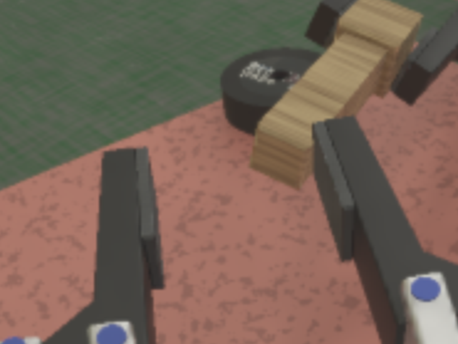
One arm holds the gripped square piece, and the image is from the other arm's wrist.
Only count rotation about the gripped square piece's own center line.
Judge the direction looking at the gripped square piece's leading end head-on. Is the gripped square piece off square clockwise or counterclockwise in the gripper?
counterclockwise
